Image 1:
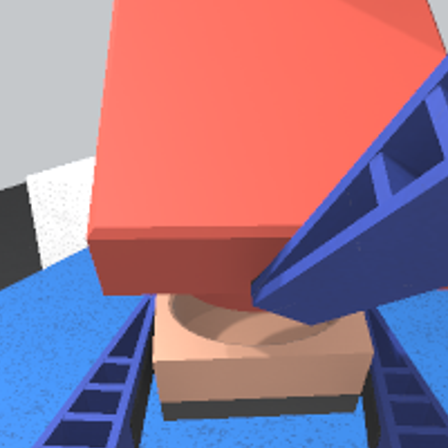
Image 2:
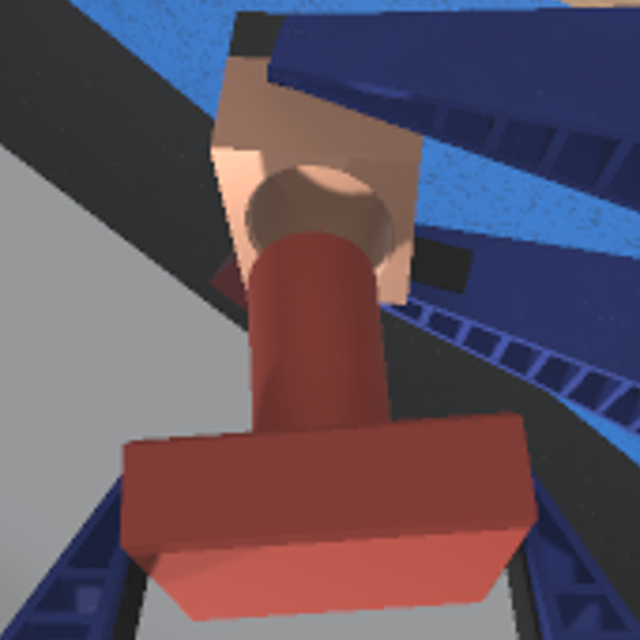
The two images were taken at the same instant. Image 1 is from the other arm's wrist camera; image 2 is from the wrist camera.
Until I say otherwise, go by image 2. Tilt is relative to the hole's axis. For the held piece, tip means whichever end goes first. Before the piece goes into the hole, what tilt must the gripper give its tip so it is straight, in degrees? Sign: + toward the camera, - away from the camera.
+3°
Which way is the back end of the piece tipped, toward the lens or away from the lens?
Toward the lens
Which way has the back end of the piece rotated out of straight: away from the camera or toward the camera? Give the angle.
Toward the camera, 3°
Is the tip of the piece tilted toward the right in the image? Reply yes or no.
no
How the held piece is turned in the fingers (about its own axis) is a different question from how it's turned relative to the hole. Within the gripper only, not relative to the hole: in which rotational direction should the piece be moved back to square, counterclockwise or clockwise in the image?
Clockwise
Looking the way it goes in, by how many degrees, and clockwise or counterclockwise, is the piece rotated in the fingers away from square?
It's rotated 2° counterclockwise away from square.
